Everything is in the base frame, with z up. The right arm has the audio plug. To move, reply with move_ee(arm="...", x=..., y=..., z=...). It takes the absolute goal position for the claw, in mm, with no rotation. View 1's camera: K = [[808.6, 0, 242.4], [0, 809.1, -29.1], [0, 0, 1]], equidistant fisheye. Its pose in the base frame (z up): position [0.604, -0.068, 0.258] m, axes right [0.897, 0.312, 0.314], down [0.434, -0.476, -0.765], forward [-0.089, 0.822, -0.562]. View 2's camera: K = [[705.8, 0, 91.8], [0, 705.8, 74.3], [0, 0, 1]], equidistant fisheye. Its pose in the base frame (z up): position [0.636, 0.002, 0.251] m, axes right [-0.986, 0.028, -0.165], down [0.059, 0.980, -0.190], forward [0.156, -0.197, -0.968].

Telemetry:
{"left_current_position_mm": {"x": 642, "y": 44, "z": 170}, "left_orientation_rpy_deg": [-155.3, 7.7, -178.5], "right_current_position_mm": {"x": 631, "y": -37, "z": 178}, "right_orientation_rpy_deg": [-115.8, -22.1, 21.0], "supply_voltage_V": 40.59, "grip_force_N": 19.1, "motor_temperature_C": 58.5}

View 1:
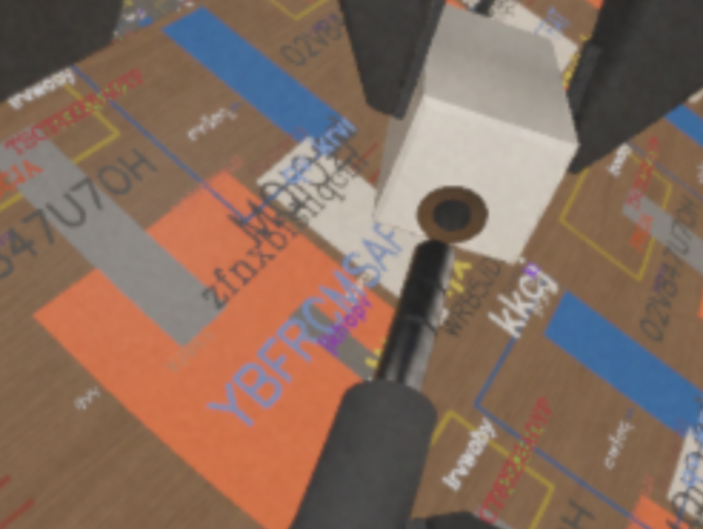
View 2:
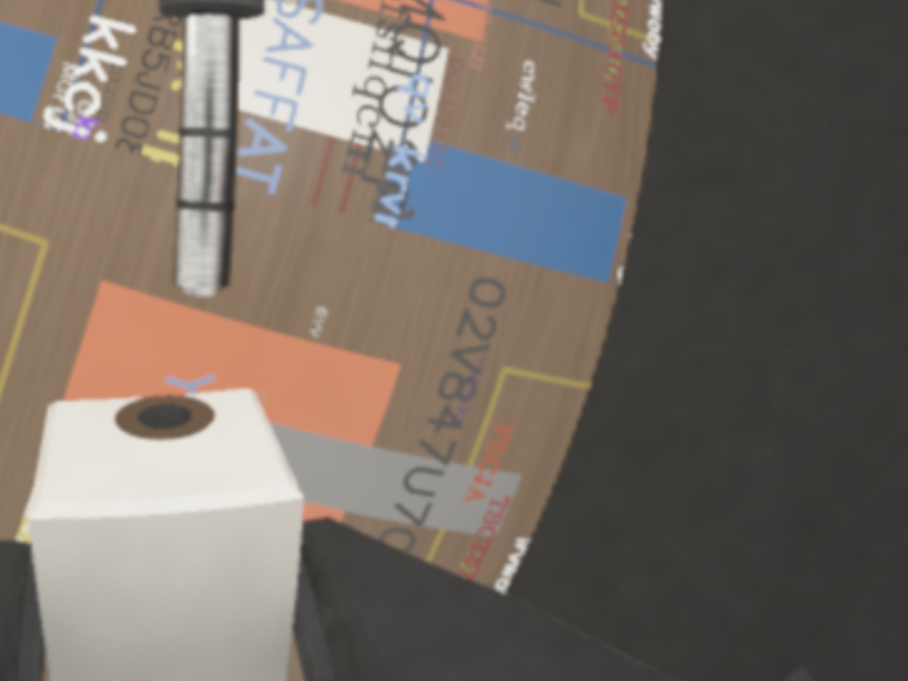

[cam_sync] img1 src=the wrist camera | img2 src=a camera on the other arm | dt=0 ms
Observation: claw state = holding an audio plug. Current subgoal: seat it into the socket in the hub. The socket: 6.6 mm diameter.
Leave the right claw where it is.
move_ee(arm="right", x=631, y=-37, z=178)
